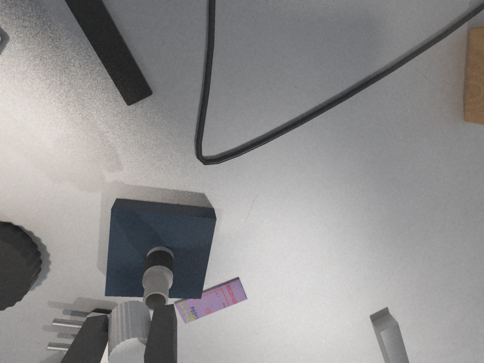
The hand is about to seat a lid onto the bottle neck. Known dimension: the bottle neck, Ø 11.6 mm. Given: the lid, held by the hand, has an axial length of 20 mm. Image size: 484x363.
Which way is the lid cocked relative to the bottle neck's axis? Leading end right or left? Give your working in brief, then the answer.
Leading end at (129, 316)
20 mm back along its center line: (132, 354)
If it were straight, that would be at (121, 356)
The difference has a component of 10.9 px right
At about 2.79 px/mm, that's 10.9 / 2.79 = 3.9 mm
Its back end leans asin(3.9 / 20) = 11° that way, so its leading end points left
Answer: left
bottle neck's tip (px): (155, 301)
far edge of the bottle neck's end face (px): (153, 311)
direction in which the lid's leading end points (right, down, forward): [-0.38, -0.34, 0.86]
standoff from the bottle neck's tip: 8.6 mm
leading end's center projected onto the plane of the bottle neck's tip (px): (132, 302)
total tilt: 11°
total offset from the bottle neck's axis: 10.3 mm
